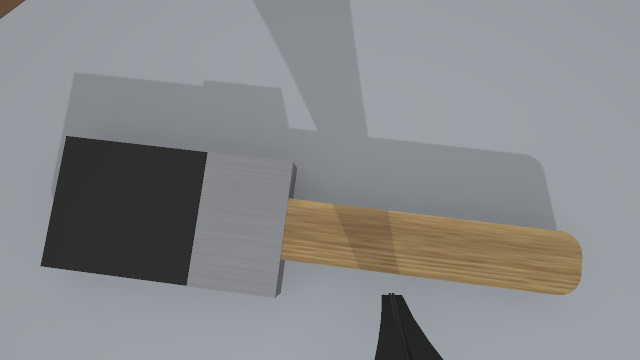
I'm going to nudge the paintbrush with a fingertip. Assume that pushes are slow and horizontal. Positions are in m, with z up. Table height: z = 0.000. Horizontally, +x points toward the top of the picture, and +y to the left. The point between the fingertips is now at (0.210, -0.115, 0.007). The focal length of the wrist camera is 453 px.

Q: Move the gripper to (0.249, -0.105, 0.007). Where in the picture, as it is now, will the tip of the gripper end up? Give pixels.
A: (355, 173)

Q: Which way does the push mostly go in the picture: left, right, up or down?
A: up

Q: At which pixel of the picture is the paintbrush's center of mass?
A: (271, 227)

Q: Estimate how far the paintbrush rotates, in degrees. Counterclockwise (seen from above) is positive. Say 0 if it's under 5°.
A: 23

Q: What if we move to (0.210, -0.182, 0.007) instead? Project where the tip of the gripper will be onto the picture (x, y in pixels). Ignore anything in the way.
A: (625, 304)

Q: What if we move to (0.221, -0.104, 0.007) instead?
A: (353, 265)
